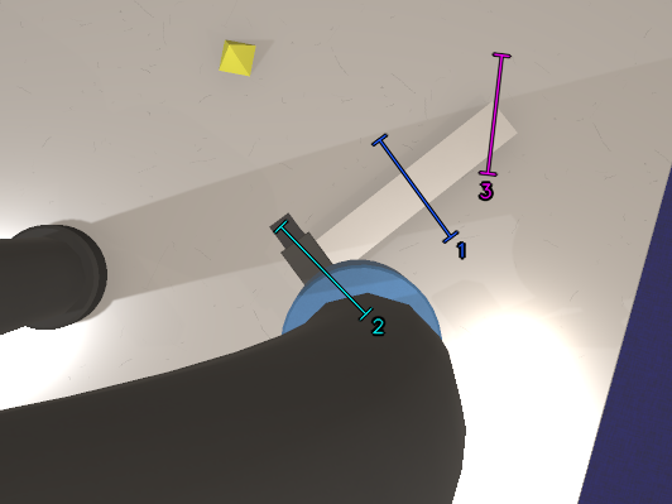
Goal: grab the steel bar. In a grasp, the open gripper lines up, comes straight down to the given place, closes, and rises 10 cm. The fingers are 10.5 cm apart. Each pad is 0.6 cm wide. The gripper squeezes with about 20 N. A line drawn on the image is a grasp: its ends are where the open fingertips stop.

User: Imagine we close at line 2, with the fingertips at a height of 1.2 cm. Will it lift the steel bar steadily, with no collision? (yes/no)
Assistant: no
